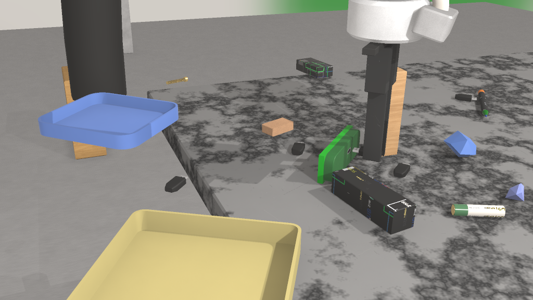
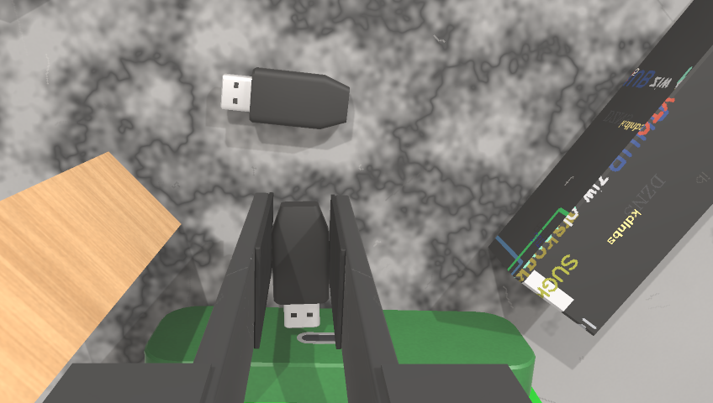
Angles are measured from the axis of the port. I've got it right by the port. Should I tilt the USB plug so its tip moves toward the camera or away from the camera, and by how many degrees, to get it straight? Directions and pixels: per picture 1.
Tip away from the camera, 2°
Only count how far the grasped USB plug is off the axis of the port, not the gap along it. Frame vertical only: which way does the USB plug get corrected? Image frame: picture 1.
Toward the bottom
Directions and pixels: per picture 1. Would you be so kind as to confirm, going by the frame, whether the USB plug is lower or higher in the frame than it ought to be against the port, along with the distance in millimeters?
Higher, 2.2 mm
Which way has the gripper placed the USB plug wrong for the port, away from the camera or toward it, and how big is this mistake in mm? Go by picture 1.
Away from the camera, 4.0 mm.
